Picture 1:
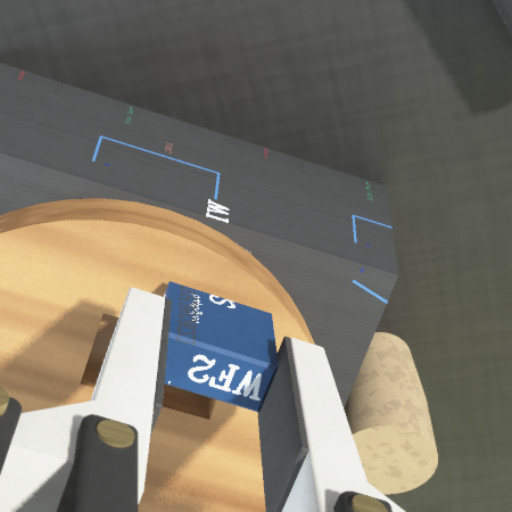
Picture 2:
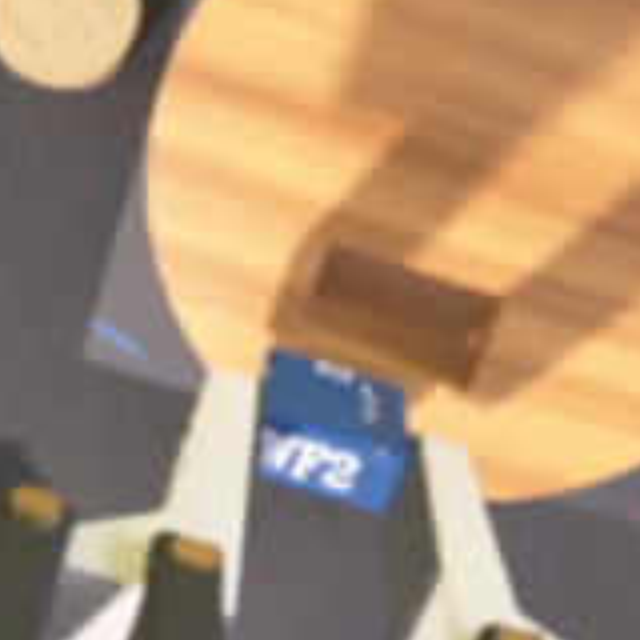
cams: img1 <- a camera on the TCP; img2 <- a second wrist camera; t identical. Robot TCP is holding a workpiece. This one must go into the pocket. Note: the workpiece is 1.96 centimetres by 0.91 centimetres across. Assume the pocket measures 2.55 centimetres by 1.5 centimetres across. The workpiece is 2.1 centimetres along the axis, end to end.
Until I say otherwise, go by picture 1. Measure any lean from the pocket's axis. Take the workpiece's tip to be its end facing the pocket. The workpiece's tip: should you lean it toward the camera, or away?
away
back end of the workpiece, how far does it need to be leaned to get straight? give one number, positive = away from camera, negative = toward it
-2°
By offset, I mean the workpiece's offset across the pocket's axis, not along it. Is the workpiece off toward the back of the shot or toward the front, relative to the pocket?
Toward the front
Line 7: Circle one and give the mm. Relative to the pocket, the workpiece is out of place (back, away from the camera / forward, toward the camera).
Forward, toward the camera, 10.7 mm
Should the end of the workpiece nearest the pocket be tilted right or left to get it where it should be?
left
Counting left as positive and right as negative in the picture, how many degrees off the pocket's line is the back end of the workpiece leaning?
2°
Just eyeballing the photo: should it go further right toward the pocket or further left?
It should go further left.
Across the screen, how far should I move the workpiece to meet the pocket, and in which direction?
10.2 mm to the left
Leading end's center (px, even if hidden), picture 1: (212, 317)
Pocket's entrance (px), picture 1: (157, 367)
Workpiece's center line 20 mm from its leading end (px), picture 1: (212, 372)
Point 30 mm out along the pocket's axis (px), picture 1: (152, 456)
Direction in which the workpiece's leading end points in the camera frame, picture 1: [-0.02, -0.31, 0.95]
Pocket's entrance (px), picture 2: (399, 319)
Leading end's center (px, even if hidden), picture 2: (324, 393)
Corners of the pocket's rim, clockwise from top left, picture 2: (328, 241), (506, 299), (467, 392), (294, 338)
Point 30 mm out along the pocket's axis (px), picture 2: (408, 424)
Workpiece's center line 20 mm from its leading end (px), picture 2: (325, 462)
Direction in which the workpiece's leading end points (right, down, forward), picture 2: [-0.02, -0.31, 0.95]
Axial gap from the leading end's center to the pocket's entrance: 1.5 mm
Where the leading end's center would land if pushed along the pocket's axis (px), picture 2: (324, 388)
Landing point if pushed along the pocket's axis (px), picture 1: (212, 314)
